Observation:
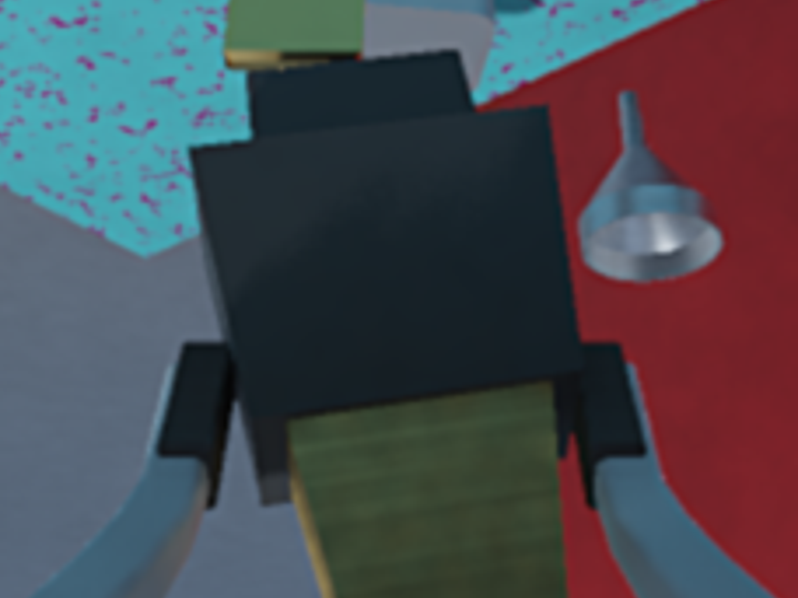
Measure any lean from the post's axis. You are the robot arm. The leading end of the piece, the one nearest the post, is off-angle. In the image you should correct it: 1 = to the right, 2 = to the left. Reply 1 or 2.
1
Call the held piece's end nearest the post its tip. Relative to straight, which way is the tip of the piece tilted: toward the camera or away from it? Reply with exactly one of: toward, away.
away
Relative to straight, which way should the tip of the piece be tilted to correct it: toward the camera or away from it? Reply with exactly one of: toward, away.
toward
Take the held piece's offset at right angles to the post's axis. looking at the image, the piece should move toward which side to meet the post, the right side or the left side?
the left side
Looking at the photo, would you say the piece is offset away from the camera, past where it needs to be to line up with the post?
No
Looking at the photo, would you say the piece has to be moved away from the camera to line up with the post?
Yes
